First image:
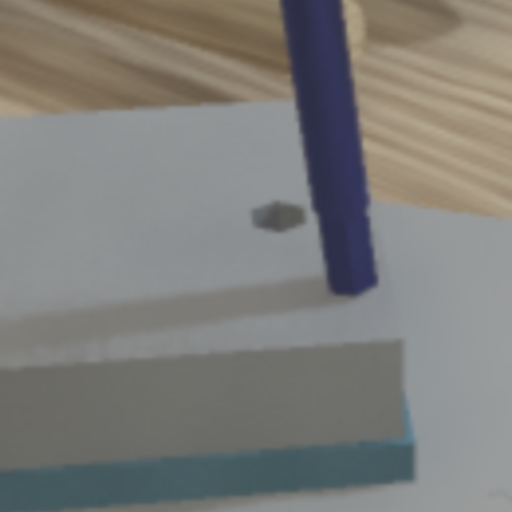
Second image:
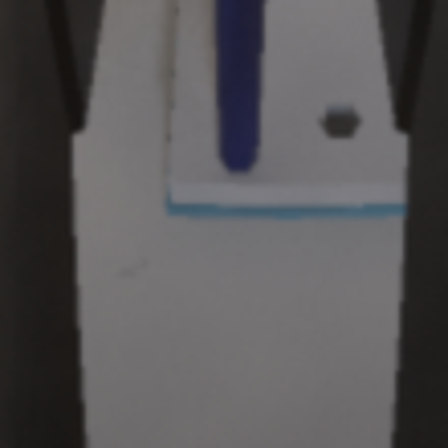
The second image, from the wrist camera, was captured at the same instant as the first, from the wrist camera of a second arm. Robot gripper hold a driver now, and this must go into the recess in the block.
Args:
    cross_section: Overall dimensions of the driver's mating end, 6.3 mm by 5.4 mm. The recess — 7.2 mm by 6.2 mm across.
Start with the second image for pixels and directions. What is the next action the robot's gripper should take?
Tilt the driver's back end 5 degrees toward the viewer, pivoting on its tip. Shift the driver 15.1 mm to the right and 8.7 mm away from the viewer. Then push it straight in.
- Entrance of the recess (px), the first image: (278, 216)
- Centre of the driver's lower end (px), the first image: (352, 284)
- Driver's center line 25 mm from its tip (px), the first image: (322, 77)
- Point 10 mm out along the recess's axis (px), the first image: (273, 139)
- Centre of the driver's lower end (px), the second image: (238, 159)
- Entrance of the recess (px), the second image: (339, 121)
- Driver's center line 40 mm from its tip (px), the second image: (239, 40)
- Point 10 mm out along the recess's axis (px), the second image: (345, 99)
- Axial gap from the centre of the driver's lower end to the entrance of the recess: 0.4 mm
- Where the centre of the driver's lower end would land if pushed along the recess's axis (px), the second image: (238, 159)
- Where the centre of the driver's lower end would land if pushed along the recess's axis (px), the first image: (352, 286)
